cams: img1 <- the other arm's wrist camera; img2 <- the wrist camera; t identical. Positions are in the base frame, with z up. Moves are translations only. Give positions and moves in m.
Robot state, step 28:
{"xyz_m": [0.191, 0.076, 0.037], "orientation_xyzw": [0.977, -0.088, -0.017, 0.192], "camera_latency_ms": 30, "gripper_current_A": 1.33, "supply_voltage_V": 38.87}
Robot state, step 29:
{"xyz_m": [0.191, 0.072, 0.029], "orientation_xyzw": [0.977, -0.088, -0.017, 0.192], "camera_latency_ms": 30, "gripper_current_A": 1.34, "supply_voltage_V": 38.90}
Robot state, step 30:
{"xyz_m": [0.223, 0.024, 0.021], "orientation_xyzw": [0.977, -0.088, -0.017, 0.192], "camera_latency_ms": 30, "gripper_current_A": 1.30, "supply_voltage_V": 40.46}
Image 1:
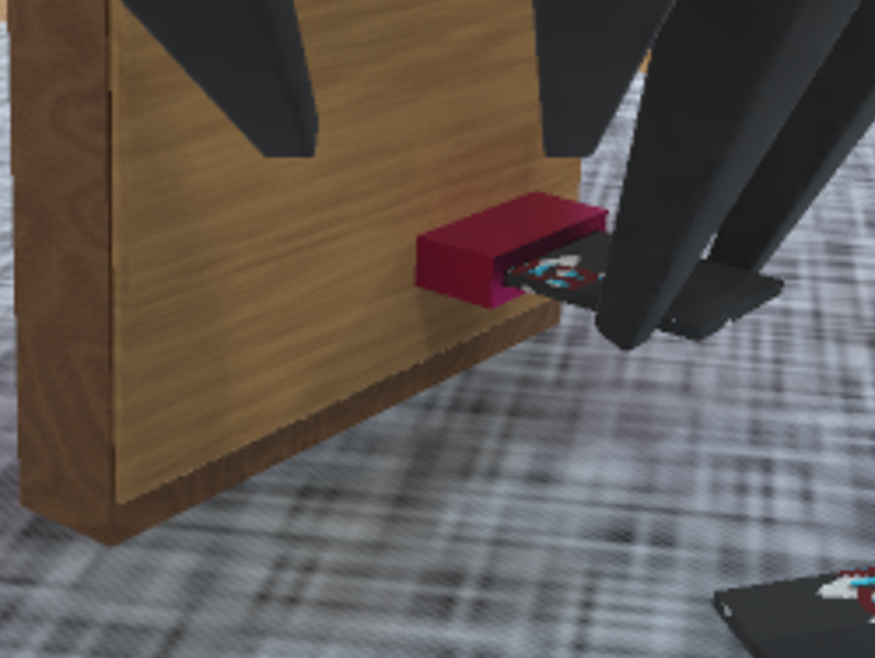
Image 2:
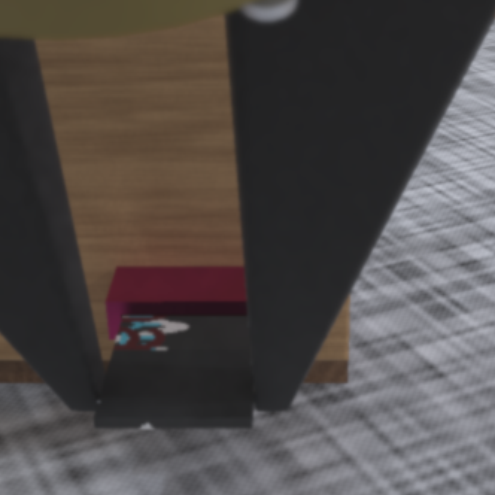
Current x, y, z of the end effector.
[0.223, 0.024, 0.021]

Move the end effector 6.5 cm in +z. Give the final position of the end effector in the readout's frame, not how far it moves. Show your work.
Now at [0.223, 0.024, 0.021]
Move by [0.000, 0.000, 0.065]
x: 0.223 + 0.000 = 0.223
y: 0.024 + 0.000 = 0.024
z: 0.021 + 0.065 = 0.086
So: [0.223, 0.024, 0.086]
